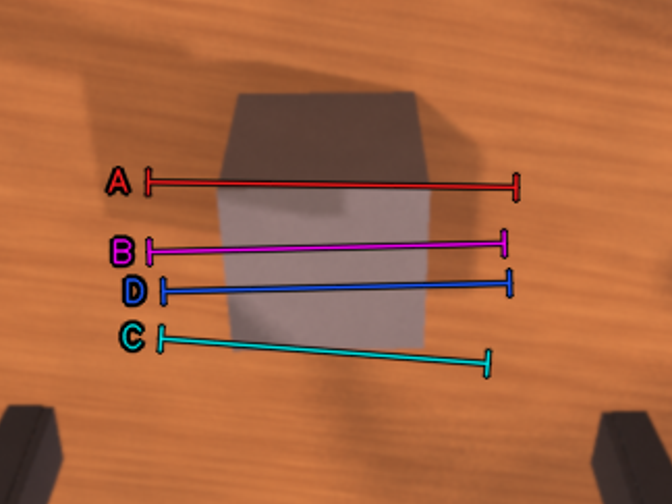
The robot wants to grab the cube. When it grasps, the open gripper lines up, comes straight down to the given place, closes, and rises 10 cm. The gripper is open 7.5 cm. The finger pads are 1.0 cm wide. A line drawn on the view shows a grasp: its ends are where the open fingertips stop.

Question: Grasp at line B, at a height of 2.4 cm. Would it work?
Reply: Yes
